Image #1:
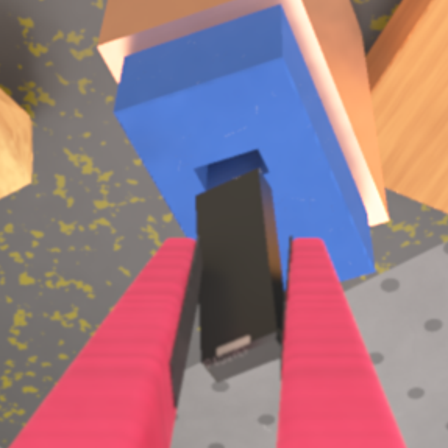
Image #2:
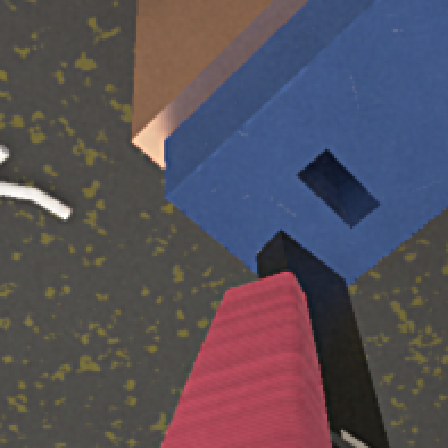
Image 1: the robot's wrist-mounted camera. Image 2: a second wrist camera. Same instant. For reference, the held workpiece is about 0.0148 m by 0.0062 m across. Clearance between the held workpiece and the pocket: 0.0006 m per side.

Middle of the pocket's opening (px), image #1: x=231, y=170
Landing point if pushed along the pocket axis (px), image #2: x=286, y=206
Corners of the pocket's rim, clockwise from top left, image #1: x=193, y=168, x=258, y=148, x=269, y=172, x=206, y=192
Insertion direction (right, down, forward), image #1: [-0.06, -0.67, 0.74]
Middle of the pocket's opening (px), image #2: x=339, y=190
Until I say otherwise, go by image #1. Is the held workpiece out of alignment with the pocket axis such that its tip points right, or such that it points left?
Left
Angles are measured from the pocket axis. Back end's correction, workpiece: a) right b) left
b
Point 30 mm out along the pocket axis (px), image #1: x=228, y=257
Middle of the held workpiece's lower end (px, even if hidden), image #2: x=300, y=265
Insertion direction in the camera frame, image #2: [-0.13, -0.65, 0.75]
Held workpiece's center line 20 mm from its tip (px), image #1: x=238, y=251
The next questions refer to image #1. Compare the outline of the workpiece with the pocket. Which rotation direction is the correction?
Clockwise
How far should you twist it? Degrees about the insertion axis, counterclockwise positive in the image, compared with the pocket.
-5
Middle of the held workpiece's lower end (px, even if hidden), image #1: x=233, y=189
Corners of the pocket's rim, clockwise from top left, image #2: x=296, y=175, x=326, y=148, x=381, y=204, x=351, y=228
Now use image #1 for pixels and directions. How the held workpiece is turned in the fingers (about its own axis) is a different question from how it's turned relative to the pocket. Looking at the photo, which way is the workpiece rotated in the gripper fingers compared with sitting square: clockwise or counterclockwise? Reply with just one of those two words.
counterclockwise
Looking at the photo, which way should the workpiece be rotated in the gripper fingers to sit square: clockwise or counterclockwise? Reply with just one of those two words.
clockwise
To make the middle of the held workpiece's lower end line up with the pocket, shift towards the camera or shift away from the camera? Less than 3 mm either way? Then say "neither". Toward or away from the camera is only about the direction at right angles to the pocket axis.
Away
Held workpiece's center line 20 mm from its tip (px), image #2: x=313, y=331
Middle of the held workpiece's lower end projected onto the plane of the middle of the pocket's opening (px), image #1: x=234, y=134
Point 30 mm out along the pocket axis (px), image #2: x=370, y=280
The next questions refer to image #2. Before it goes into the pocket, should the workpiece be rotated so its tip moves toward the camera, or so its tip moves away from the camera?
It should be rotated so its tip moves toward the camera.
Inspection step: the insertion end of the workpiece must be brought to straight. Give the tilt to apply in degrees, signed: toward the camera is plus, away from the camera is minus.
4°
